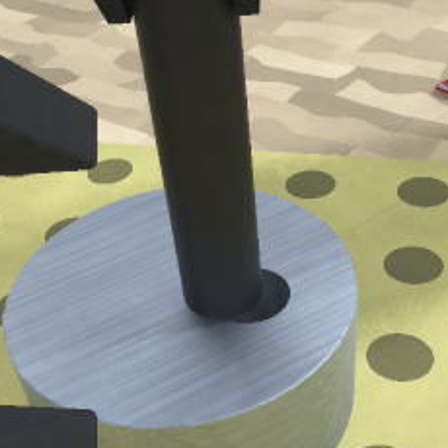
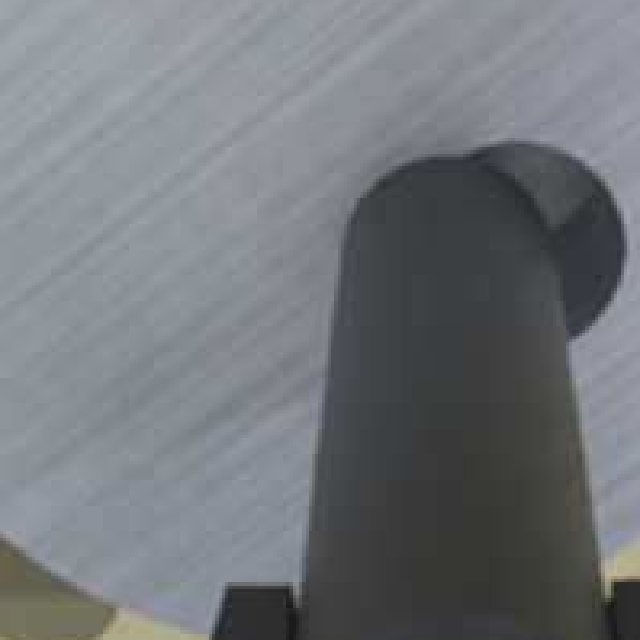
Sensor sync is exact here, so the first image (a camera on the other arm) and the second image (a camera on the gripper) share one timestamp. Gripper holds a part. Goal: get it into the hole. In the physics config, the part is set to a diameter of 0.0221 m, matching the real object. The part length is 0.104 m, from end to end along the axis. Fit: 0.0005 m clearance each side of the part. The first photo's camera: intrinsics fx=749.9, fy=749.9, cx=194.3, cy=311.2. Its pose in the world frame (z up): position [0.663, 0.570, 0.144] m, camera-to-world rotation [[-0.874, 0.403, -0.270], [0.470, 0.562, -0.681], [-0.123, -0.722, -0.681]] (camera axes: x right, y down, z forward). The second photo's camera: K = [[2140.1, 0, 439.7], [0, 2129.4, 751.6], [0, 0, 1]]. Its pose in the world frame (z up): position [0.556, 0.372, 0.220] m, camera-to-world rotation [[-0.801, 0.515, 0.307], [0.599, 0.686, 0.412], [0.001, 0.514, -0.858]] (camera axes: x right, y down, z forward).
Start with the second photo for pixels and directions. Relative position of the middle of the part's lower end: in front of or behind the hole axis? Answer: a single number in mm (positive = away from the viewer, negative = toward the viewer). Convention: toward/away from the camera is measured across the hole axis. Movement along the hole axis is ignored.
0
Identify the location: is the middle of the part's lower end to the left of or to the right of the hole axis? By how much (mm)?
7 mm left
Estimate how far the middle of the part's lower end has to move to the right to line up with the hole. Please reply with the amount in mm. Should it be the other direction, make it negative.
7
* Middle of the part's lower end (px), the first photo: (223, 295)
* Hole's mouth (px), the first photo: (248, 294)
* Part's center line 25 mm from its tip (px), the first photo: (214, 223)
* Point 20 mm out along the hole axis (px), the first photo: (243, 237)
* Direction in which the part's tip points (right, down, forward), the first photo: [0.12, 0.72, 0.68]
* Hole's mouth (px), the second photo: (515, 252)
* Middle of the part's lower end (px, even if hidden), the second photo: (447, 257)
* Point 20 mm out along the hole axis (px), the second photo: (522, 317)
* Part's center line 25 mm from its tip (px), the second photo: (448, 341)
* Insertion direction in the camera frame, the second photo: [0.00, -0.51, 0.86]
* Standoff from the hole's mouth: 0 mm
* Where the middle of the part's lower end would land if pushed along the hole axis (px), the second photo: (447, 257)
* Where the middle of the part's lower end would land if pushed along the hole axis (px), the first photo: (223, 295)
